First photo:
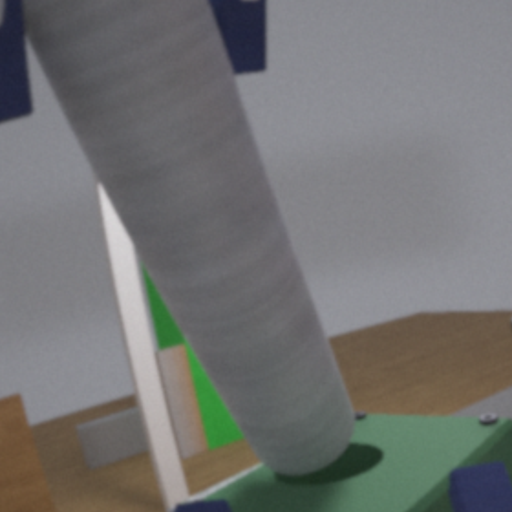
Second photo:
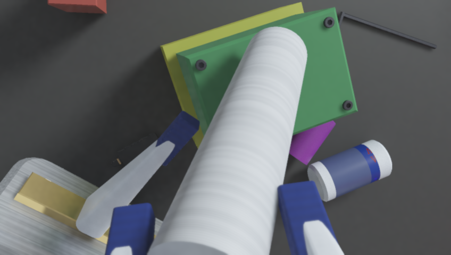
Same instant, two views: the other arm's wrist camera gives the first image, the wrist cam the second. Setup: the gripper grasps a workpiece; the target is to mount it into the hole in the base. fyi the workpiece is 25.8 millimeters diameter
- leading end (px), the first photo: (302, 428)
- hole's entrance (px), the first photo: (328, 462)
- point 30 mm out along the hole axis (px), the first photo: (304, 336)
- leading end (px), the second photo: (276, 55)
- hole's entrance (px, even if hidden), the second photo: (272, 71)
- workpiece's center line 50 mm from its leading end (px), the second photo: (254, 122)
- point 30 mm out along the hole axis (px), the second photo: (297, 77)
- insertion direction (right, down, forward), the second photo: [-0.20, -0.21, 0.96]
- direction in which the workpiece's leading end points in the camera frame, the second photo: [0.25, -0.59, 0.77]
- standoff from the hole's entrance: 7.6 mm
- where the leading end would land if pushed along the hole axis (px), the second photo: (271, 54)
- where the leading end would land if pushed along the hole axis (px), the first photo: (308, 458)
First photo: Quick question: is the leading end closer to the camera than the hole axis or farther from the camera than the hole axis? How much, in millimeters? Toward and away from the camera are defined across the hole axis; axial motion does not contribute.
farther, 5.9 mm
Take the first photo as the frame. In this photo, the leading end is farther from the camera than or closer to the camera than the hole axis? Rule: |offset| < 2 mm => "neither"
farther
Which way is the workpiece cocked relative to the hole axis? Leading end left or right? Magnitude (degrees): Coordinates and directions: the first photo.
right, 9 degrees
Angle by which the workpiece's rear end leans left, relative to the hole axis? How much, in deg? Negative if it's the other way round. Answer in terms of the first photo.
9
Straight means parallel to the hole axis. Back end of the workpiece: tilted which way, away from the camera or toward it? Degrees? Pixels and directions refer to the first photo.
Toward the camera, 35°
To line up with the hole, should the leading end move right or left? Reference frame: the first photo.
right
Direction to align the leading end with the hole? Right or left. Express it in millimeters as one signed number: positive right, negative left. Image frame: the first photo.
4.4
